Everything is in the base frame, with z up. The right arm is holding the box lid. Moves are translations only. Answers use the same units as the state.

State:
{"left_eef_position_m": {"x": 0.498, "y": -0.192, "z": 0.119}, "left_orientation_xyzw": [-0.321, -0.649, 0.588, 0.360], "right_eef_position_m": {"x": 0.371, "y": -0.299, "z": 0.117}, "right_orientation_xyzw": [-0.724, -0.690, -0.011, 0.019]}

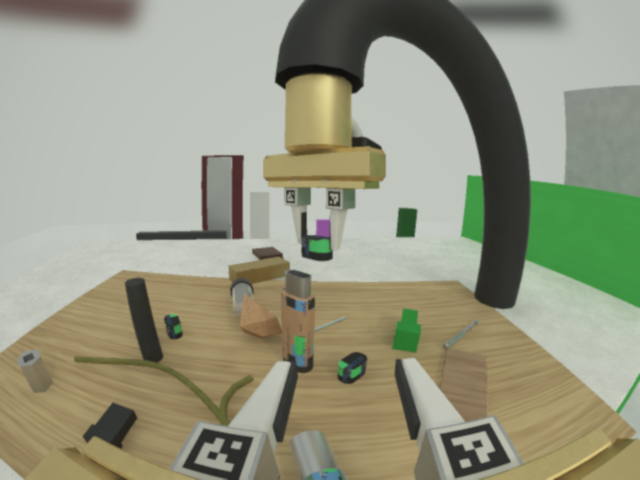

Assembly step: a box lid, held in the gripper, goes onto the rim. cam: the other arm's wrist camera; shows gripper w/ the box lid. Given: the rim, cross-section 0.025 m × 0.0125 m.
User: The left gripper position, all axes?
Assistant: {"x": 0.498, "y": -0.192, "z": 0.119}

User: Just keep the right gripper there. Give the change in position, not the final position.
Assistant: {"x": 0.000, "y": 0.000, "z": 0.000}

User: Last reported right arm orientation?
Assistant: [-0.724, -0.690, -0.011, 0.019]
